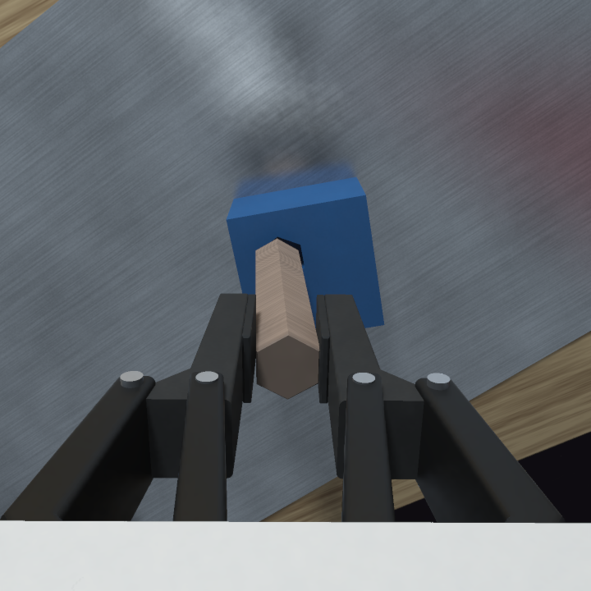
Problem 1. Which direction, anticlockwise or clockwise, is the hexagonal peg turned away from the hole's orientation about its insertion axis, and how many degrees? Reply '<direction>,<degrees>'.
clockwise,11
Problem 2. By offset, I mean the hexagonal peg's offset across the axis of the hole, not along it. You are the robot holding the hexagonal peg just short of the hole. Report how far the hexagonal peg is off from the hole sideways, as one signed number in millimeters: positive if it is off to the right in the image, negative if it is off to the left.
-1.9 mm
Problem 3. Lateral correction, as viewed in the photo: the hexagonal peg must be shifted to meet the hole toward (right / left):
Right
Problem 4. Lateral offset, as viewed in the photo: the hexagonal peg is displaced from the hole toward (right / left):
Left
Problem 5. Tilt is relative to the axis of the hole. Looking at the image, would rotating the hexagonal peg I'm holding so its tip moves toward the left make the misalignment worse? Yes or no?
Yes
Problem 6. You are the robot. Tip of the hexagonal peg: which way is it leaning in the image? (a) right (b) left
b
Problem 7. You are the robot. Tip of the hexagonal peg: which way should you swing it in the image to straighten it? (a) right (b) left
a
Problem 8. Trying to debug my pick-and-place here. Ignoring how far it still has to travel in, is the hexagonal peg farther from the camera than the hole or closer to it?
Closer
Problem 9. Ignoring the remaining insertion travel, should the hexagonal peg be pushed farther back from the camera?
Yes.
